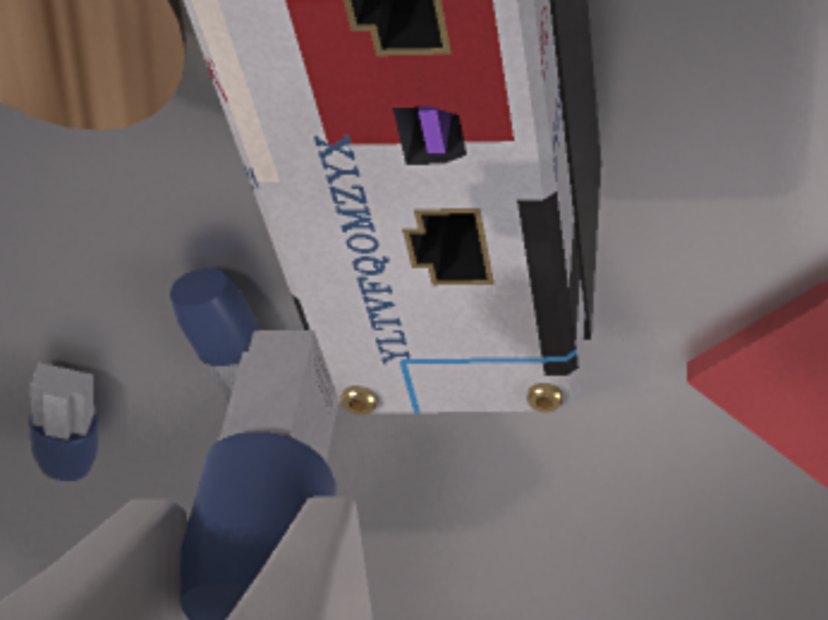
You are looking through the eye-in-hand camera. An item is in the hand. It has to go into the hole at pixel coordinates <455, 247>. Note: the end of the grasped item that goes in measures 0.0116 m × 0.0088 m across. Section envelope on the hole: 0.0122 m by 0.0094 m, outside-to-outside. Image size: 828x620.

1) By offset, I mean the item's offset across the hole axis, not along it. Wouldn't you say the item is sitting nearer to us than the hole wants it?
Yes

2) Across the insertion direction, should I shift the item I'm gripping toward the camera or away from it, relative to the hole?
I should shift it away from the camera.

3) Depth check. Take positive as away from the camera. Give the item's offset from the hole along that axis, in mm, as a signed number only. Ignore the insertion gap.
-9

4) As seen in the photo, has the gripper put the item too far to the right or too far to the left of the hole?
It has put it too far to the left.
